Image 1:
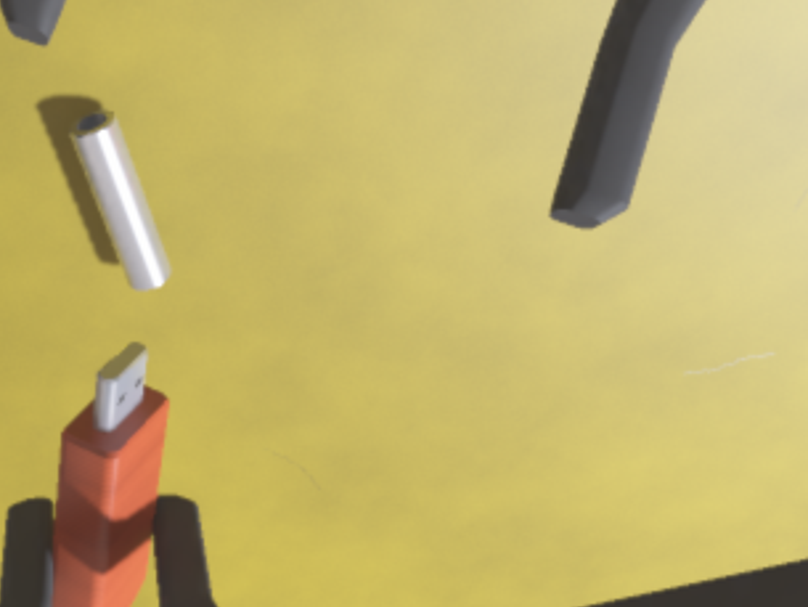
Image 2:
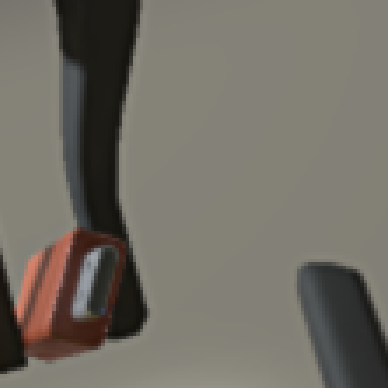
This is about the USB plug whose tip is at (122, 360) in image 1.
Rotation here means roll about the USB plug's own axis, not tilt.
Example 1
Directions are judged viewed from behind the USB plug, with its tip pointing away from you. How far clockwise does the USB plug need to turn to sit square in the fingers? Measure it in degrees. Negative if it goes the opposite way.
32
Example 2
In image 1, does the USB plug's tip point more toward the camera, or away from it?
Toward
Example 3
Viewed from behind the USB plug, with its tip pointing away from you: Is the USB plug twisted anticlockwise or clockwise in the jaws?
Anticlockwise
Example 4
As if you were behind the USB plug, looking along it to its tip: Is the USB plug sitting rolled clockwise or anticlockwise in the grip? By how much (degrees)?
Anticlockwise, 32°
